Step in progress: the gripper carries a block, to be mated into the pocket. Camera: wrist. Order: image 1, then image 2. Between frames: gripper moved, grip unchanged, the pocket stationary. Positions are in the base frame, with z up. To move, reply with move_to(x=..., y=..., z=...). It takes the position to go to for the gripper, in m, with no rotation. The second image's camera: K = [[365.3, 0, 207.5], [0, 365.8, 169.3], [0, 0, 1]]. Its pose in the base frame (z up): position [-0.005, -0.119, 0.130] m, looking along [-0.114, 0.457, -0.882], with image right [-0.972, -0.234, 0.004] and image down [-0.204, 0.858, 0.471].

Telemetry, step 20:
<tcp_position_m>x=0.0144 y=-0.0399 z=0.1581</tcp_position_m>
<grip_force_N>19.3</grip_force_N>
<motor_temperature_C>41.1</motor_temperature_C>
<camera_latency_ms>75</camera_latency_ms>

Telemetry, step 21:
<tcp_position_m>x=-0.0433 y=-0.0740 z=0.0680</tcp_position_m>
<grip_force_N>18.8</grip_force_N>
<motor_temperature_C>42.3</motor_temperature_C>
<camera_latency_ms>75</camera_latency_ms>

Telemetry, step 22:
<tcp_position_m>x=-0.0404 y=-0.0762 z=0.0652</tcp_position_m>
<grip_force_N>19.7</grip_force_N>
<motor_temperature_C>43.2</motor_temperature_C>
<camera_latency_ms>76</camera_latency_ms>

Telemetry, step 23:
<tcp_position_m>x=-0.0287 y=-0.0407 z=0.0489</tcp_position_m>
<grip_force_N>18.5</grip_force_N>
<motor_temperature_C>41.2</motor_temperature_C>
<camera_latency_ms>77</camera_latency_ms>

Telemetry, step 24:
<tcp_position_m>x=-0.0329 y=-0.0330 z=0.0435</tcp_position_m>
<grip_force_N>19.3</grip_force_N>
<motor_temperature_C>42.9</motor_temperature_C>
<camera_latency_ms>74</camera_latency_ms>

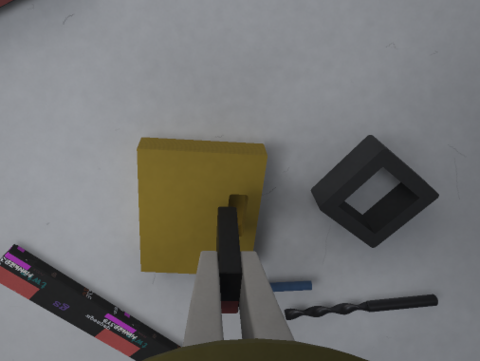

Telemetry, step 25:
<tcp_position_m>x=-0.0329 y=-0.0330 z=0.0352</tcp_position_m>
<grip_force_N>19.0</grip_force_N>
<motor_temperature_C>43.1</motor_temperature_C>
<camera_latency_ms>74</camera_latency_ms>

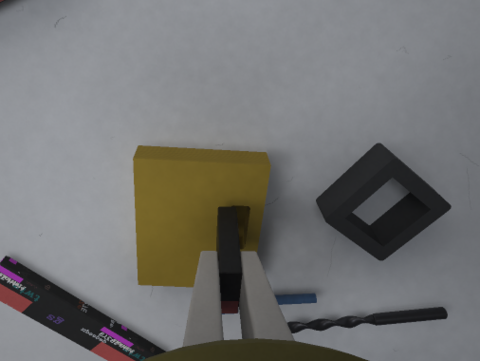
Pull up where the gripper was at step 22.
x=-0.0404 y=-0.0762 z=0.0652
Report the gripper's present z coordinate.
0.0352
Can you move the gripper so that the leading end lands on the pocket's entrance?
move_to(x=-0.0385, y=-0.0313, z=0.0322)
